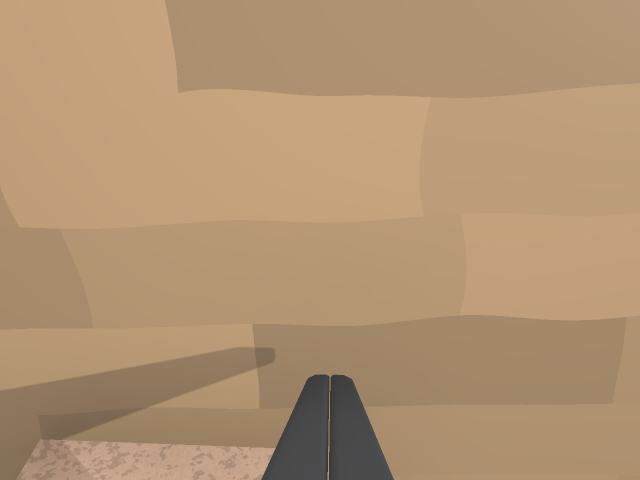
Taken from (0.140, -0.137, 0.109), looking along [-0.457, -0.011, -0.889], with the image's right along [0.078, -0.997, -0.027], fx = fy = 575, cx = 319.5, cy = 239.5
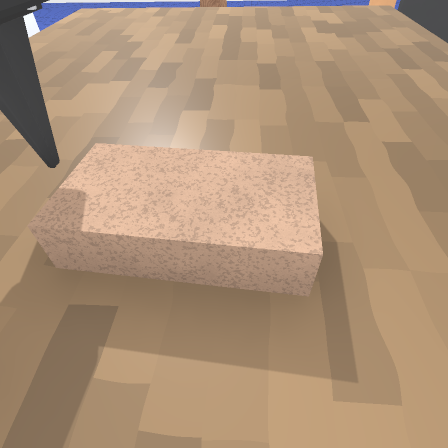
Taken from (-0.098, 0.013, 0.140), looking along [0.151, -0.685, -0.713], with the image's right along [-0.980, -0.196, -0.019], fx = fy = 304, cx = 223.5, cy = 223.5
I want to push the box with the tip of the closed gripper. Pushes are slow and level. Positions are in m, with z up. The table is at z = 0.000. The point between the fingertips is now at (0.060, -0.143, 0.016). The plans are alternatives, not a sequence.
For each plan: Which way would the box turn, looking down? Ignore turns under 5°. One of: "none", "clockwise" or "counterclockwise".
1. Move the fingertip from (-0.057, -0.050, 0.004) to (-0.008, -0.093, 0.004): clockwise
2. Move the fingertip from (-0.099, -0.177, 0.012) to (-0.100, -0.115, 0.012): clockwise
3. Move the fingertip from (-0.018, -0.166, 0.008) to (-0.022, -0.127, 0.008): counterclockwise
